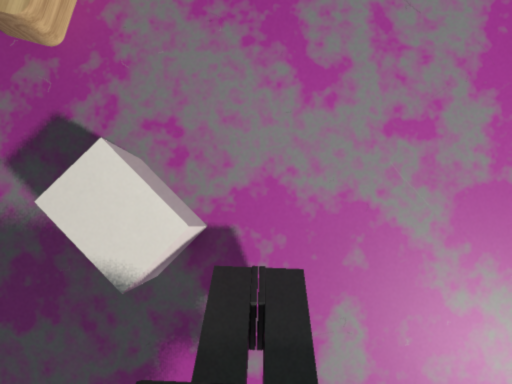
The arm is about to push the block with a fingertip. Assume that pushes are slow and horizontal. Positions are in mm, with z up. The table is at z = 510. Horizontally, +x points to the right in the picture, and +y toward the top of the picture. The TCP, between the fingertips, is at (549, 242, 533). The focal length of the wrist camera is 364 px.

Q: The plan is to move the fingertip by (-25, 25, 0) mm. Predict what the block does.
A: It slides, and turns counterclockwise by about 30° (seen from above).

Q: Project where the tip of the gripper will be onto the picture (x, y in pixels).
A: (184, 211)

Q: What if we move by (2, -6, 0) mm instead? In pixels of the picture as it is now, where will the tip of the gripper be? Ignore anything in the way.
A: (263, 306)

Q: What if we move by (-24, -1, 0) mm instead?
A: (186, 291)

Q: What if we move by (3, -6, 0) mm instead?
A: (265, 308)

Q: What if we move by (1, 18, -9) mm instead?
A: (260, 233)

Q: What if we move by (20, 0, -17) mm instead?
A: (312, 280)
